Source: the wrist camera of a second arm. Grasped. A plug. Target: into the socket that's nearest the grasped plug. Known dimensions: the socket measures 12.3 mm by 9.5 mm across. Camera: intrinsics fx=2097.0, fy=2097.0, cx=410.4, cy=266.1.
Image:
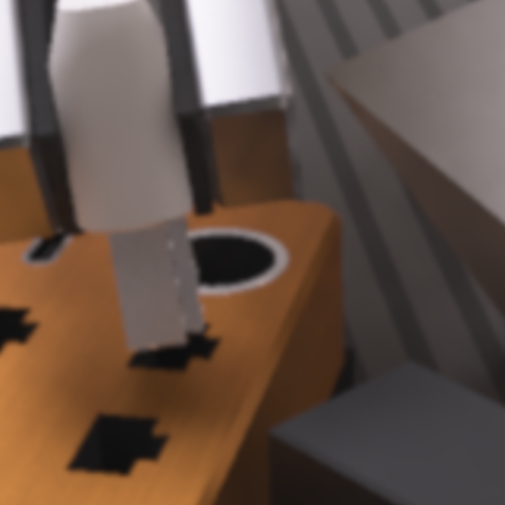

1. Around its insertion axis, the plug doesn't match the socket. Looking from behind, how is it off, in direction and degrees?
Counter-clockwise by 17°
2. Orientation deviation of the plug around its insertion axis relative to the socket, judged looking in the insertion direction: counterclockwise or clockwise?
counterclockwise
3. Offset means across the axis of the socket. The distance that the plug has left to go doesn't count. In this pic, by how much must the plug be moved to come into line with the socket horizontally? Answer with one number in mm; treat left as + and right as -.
-1.3 mm
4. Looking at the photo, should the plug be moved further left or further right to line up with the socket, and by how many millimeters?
Further right, 1.3 mm
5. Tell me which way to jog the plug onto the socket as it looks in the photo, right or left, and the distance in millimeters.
Right, 1.3 millimeters
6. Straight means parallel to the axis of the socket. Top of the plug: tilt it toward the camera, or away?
Toward
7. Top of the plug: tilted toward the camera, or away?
Away
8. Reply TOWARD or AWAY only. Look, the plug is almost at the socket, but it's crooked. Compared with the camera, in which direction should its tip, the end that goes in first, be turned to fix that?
AWAY
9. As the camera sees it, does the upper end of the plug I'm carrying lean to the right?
No
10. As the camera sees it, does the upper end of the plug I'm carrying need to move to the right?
Yes
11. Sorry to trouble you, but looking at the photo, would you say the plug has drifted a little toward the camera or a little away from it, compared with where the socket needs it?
toward
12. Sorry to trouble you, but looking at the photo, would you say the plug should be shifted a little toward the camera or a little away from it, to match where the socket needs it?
away
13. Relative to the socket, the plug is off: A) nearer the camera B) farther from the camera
A
